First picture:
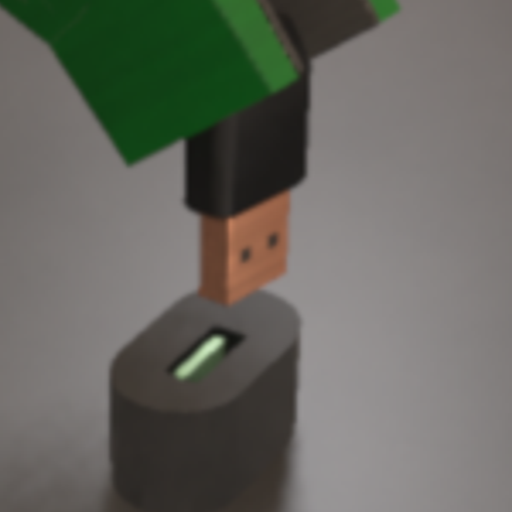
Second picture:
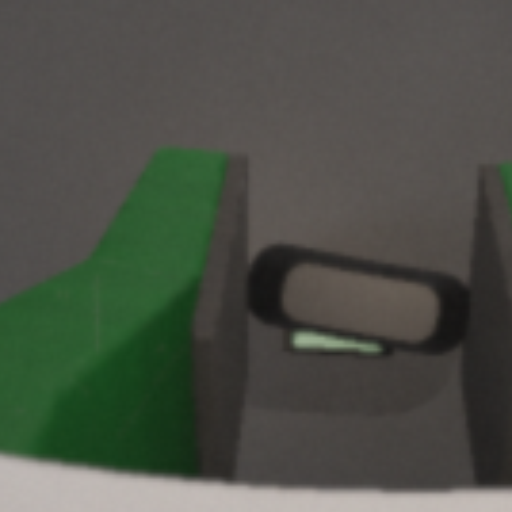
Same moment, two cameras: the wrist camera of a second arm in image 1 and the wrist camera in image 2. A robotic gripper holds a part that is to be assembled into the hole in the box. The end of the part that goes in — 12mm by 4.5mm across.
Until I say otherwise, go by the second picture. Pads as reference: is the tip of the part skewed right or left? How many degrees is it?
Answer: 0 degrees
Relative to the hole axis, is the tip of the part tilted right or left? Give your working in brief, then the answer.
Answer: Tip at (351, 291)
30 mm back along its center line: (359, 302)
If it were straight, that would be at (394, 285)
The difference has a component of 34.5 px left
At about 12.96 px/mm, that's 34.5 / 12.96 = 2.7 mm
Its back end leans asin(2.7 / 30) = 5° that way, so its tip points right
So: right
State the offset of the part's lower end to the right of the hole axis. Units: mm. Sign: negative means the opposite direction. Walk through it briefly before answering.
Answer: Tip at (351, 291), hole at (339, 334)
Gap along the axis ≈ 11.6 mm
Pushed straight in, it lands at (340, 293)
Its miss has a component of 1.0 px right
Scale that way ≈ 8.91 px/mm
Offset = 1.0 / 8.91 = 0.1 mm
So: +0.1
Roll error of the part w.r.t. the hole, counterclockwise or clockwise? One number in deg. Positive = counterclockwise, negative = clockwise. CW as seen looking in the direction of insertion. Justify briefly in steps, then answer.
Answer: Across its tip, its midline runs from (347, 312) to (355, 271)
Matched to the hole, that would run from (350, 312) to (353, 271)
So it's rolled about 8° clockwise
So: -8
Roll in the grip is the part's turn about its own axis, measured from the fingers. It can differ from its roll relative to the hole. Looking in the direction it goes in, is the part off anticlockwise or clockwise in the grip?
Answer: clockwise
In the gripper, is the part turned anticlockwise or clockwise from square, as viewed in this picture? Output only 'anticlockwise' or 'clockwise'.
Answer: clockwise
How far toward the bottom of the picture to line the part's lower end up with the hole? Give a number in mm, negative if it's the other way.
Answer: +4.9
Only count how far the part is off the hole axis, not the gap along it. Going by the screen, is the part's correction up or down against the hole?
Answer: The correction is down on the screen.
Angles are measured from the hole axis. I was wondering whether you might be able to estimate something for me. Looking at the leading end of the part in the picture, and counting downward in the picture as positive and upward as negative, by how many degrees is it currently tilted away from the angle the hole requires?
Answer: -3°
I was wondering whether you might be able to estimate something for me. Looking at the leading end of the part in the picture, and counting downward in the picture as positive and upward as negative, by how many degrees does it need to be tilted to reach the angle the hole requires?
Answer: +3°
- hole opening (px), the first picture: (206, 353)
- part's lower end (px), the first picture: (243, 285)
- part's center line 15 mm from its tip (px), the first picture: (246, 170)
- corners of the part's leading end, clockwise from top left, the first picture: (197, 296), (258, 263), (287, 273), (227, 307)
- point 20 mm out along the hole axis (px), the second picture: (359, 338)
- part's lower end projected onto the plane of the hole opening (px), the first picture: (240, 364)
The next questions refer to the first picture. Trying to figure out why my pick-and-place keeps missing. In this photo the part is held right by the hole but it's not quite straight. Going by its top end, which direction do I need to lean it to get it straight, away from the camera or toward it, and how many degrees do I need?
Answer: Toward the camera, 6°
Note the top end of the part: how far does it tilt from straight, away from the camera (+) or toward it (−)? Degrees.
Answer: 6°
